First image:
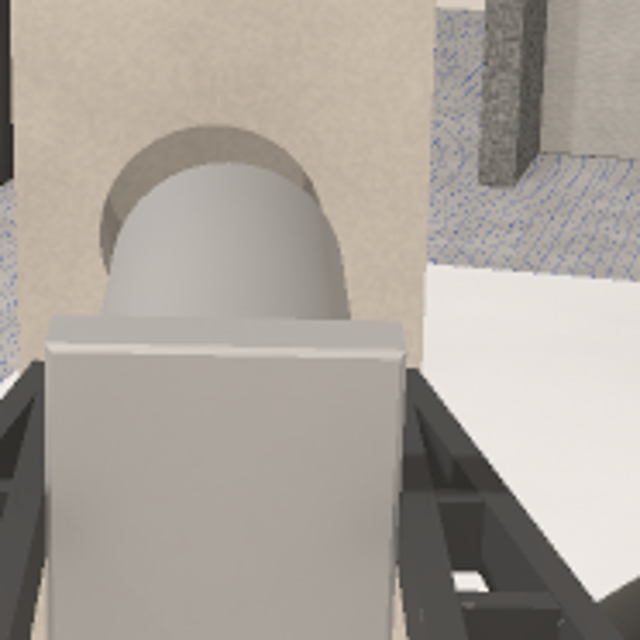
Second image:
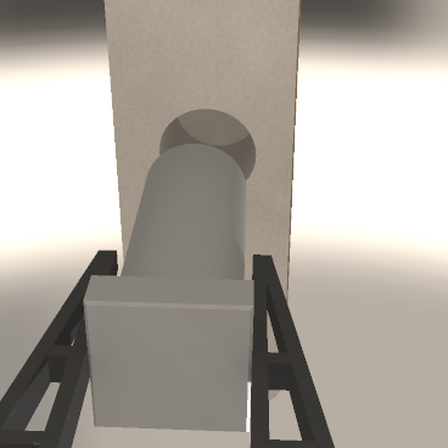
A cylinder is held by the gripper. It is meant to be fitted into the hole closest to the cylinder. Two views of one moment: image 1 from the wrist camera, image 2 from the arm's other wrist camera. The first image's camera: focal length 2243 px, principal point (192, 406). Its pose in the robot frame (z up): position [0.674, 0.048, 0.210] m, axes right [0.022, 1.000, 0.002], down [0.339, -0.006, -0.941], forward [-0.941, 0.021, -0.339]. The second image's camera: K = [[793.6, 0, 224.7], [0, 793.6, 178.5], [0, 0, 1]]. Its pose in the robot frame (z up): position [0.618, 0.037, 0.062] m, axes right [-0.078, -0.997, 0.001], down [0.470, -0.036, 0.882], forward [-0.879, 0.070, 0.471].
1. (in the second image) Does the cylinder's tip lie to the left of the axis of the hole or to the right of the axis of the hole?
left
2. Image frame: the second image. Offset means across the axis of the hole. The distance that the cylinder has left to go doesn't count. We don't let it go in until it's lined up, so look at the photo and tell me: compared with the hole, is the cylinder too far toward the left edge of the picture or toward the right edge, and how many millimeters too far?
Toward the left edge, 0.8 mm
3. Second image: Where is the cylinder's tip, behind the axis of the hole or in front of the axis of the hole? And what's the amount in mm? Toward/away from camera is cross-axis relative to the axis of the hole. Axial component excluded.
behind, 0.8 mm
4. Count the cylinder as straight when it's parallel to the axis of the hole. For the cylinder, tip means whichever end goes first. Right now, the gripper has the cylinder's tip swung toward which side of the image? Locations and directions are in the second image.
Left
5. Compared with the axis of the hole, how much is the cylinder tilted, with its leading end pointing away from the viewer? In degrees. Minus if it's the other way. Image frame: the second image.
+1
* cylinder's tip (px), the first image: (227, 275)
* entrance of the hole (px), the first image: (212, 235)
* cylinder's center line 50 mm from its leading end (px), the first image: (223, 464)
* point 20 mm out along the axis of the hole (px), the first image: (218, 291)
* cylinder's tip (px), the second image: (195, 189)
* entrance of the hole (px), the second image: (207, 153)
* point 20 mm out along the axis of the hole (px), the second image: (198, 194)
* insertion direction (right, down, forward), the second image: [0.08, -0.47, 0.88]
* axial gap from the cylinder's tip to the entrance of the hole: 16.8 mm
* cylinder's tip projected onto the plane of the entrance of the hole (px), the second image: (203, 156)
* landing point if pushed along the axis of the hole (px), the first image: (221, 230)
